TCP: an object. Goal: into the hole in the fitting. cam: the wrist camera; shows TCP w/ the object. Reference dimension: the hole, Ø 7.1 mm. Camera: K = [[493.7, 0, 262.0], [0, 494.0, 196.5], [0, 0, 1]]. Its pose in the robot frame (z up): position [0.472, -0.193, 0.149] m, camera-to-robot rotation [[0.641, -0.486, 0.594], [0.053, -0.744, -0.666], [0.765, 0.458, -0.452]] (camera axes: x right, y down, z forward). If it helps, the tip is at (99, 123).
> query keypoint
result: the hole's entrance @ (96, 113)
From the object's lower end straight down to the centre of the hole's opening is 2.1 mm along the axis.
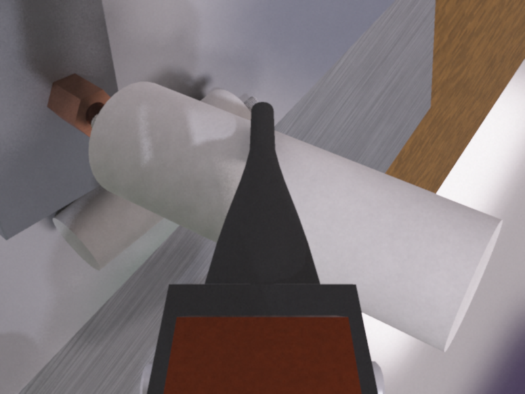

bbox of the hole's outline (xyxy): [85, 102, 106, 125]
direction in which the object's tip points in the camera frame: [-0.81, -0.35, 0.47]
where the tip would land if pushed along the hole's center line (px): (94, 120)
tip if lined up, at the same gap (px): (100, 116)
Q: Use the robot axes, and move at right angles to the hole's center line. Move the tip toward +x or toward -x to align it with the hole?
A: +x
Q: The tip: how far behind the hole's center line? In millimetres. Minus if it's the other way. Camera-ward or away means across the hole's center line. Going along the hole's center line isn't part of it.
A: 0.8
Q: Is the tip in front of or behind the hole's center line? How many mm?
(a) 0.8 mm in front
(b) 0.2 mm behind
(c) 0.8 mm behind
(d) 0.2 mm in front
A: c
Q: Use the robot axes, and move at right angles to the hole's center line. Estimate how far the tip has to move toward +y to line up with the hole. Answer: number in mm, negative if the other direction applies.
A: 1.7
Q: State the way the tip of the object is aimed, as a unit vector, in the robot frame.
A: [-0.07, -0.09, -0.99]
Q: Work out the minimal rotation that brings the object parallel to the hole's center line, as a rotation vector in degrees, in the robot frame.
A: [5, -4, 0]
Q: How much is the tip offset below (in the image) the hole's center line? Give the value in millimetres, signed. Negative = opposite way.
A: 1.8
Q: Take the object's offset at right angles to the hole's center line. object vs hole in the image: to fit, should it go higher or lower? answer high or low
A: high
